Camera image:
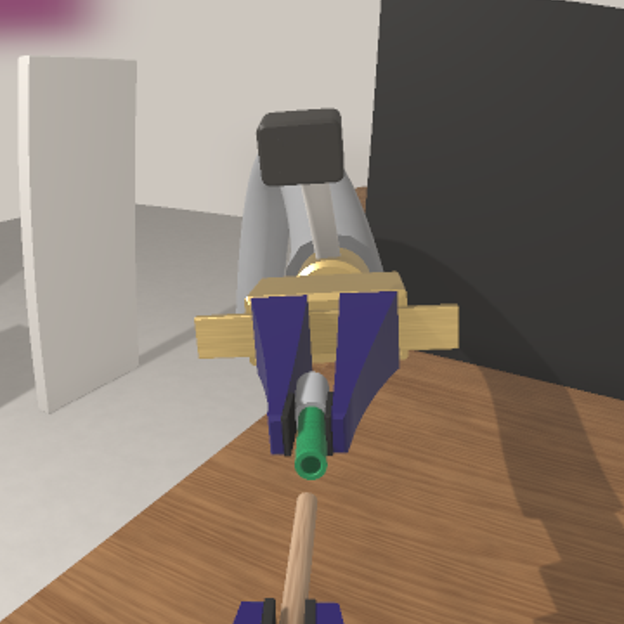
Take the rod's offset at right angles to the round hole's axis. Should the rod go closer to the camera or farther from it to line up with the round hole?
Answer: Farther
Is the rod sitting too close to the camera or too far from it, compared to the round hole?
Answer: Too close
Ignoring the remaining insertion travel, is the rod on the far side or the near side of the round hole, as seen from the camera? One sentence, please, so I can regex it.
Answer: It is on the near side.
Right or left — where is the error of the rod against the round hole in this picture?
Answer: Left
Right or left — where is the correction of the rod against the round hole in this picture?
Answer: Right
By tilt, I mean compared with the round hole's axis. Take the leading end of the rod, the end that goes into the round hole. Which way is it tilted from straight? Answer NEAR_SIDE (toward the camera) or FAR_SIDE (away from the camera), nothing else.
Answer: NEAR_SIDE
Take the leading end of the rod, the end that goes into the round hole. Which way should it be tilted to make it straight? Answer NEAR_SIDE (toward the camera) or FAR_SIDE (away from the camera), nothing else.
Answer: FAR_SIDE
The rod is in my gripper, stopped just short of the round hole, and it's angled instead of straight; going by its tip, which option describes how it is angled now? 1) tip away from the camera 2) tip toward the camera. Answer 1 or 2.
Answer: 2
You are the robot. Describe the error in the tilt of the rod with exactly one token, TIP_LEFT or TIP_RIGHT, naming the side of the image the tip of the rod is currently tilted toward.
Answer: TIP_RIGHT
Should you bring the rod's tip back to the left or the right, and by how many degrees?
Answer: The left, 3°
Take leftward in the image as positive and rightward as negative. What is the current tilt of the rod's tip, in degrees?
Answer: -3°
